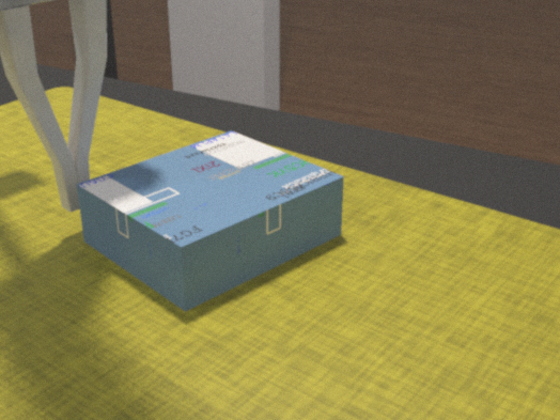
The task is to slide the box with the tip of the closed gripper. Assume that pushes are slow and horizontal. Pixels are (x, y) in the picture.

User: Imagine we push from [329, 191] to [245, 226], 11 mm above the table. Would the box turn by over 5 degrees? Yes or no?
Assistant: Yes
